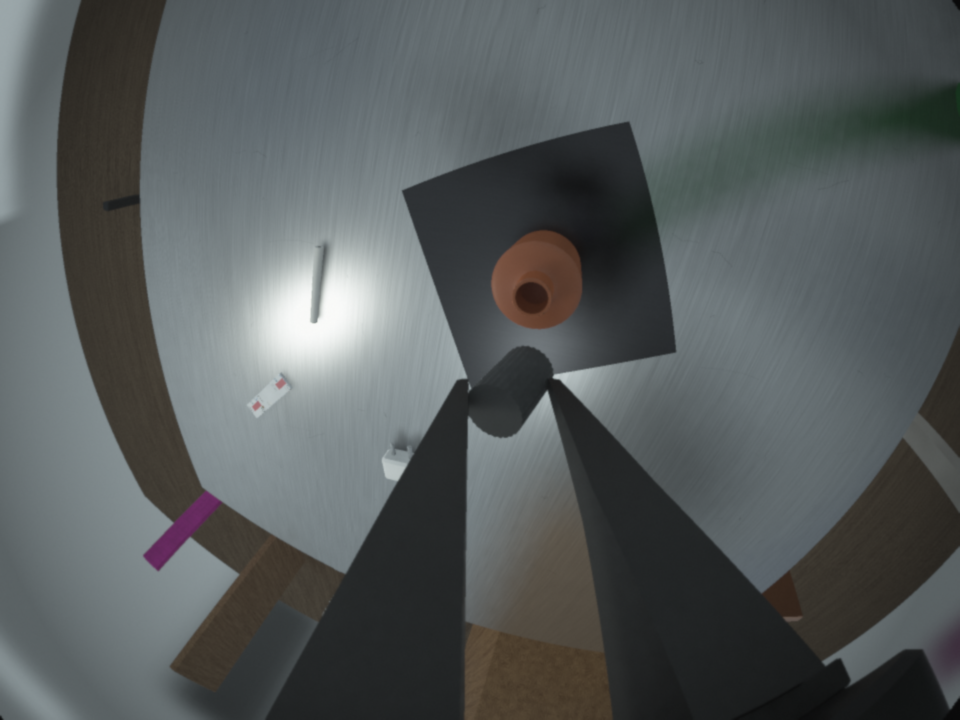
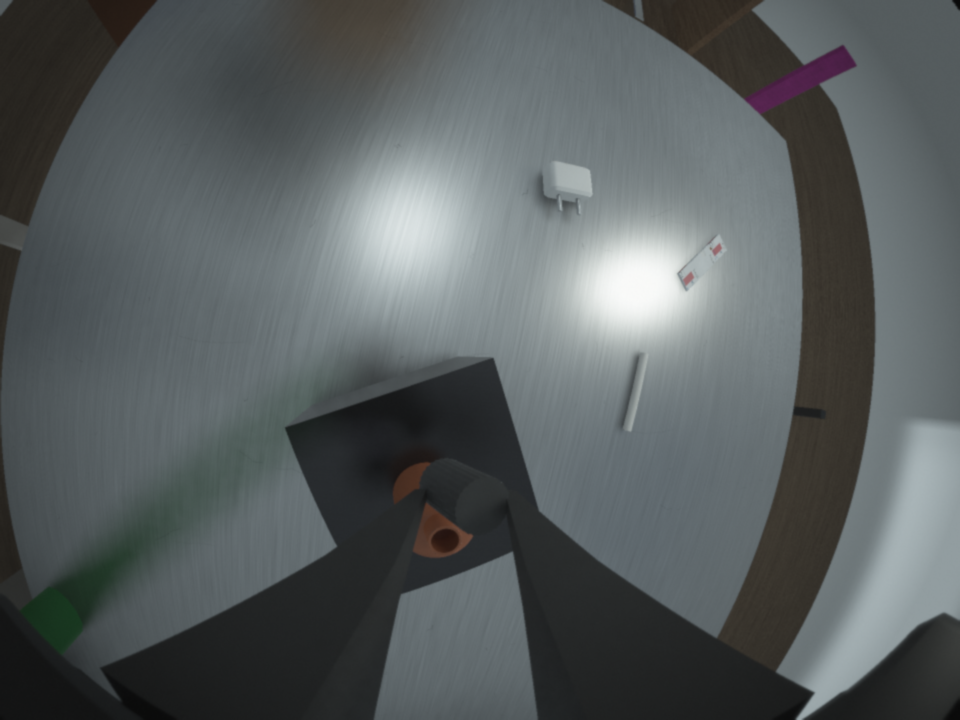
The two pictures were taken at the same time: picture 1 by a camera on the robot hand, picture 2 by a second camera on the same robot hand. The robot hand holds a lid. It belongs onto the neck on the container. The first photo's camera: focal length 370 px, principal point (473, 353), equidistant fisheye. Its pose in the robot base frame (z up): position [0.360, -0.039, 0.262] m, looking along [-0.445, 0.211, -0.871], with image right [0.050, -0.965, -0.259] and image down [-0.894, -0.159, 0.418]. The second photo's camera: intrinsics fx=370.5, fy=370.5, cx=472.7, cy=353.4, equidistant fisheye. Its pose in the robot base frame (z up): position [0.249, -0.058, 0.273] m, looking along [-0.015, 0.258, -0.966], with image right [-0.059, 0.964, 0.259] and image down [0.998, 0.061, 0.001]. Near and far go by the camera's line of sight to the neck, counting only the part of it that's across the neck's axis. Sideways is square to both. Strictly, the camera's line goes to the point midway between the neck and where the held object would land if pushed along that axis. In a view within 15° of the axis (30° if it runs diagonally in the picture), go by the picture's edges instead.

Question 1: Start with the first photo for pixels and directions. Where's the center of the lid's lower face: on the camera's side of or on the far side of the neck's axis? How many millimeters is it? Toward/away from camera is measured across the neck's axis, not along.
far side, 25.7 mm
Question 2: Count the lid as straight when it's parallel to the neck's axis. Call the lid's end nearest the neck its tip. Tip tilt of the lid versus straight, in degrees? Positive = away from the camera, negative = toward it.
-6°
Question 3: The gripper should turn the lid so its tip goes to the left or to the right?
So the tip goes to the left.
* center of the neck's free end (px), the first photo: (531, 298)
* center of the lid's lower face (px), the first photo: (528, 370)
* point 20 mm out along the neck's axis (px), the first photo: (523, 317)
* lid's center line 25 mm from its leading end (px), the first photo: (498, 405)
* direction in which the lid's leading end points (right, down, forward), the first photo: [0.50, -0.42, 0.76]
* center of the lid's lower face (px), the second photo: (443, 483)
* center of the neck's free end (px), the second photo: (445, 541)
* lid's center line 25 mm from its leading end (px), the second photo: (477, 503)
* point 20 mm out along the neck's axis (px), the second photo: (456, 566)
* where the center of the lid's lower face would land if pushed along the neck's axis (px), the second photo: (442, 480)
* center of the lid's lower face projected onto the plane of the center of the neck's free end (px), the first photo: (529, 366)
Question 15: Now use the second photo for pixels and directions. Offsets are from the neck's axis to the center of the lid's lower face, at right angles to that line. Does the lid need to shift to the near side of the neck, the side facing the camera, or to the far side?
far
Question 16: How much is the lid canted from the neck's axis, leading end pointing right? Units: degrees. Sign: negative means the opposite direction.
-15
